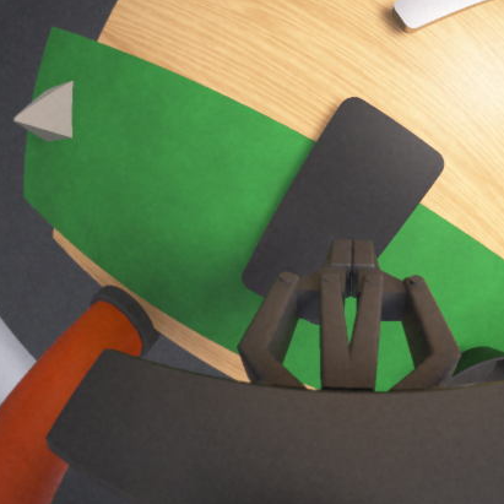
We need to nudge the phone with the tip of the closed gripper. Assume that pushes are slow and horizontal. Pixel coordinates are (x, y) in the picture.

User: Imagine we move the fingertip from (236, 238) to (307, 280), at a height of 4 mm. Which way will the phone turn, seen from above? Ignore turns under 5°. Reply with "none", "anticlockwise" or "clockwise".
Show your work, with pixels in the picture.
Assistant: In the picture, it goes mostly right.
The center of mass is at (333, 224).
The push's line passes below the center of mass.
Pushing right, below the center of mass, turns it counterclockwise.
Answer: anticlockwise
